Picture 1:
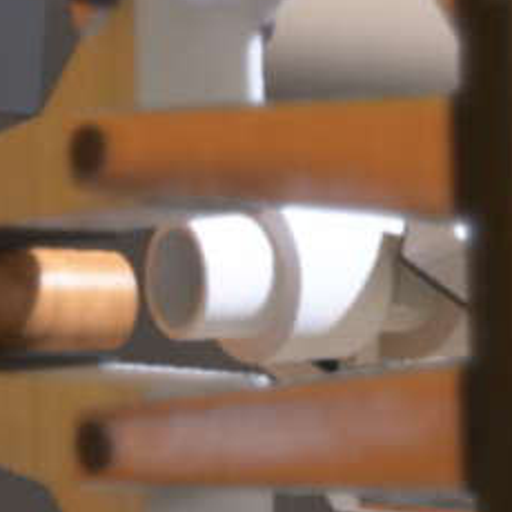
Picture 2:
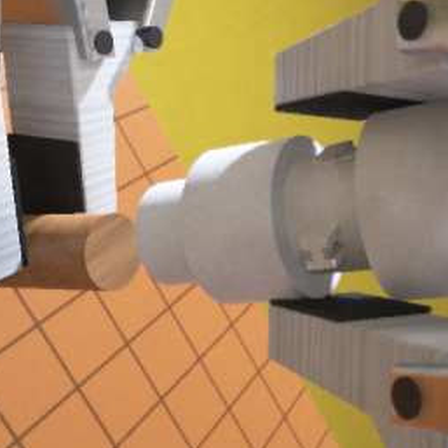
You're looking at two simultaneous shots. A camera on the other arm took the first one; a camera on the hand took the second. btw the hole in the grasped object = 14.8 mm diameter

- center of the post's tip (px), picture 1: (109, 300)
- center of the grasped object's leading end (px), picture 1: (174, 278)
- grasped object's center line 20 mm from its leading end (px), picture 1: (287, 276)
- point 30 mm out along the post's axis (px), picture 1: (272, 302)
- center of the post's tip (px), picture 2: (114, 251)
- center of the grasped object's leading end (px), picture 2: (168, 234)
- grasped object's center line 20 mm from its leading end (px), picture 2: (268, 221)
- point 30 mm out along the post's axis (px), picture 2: (262, 252)
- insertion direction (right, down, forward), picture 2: [-0.92, 0.04, 0.38]
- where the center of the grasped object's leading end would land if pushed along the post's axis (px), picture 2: (125, 234)
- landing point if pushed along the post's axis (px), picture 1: (117, 277)
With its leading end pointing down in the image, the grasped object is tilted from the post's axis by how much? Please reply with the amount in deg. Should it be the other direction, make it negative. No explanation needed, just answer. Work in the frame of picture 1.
2.1
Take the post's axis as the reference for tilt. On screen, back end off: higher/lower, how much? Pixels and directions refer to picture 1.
Higher, 2.1°
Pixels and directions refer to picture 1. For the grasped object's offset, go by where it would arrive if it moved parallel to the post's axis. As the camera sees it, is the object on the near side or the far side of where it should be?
the near side
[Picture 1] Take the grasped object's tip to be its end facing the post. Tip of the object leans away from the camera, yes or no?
Yes
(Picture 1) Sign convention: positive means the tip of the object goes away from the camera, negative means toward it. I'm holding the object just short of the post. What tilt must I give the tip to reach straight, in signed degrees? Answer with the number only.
-5.1
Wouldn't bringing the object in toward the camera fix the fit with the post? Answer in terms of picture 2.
Yes
